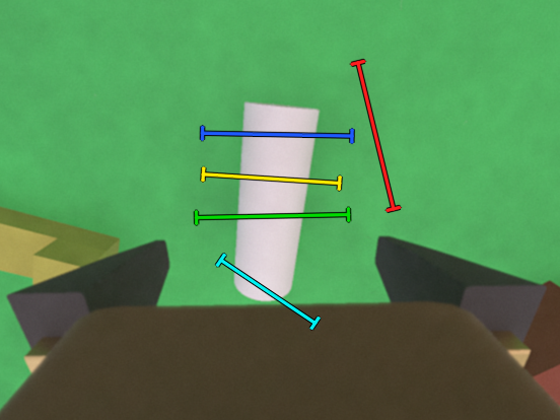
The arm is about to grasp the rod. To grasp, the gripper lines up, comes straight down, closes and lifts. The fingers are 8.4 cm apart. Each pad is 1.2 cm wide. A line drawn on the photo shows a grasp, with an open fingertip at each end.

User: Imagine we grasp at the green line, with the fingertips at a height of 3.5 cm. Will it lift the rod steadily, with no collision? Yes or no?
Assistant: No
